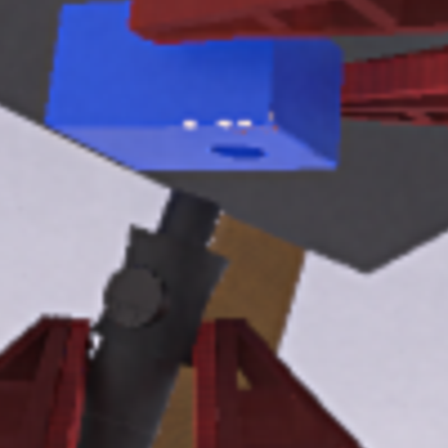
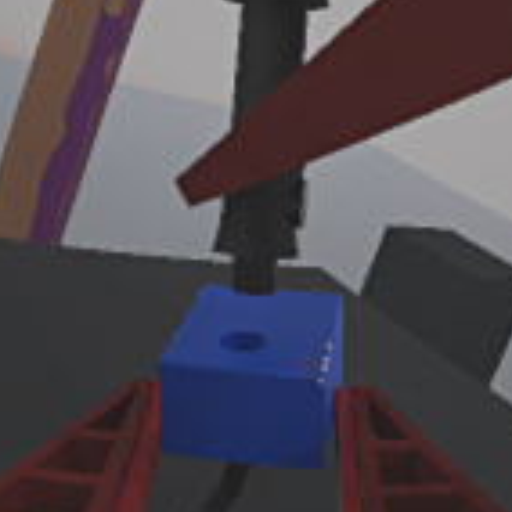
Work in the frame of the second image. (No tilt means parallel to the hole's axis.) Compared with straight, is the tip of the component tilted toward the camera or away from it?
The tip is tilted 14.3° toward the camera.
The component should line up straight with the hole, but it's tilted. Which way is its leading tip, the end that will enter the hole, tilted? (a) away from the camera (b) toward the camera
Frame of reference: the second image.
b
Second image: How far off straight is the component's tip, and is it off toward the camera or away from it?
14.3°, toward the camera
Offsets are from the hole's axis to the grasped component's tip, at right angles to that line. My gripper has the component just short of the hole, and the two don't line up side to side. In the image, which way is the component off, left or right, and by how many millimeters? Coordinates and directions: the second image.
Right, 1.6 mm
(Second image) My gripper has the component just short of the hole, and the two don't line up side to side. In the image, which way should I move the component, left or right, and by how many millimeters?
Left, 1.6 mm
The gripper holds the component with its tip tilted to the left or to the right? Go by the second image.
The tip is tilted to the left.
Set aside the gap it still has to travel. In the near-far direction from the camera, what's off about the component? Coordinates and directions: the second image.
It's too far from the camera.
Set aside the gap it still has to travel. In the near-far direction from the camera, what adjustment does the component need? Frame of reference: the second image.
Move it nearer the camera.
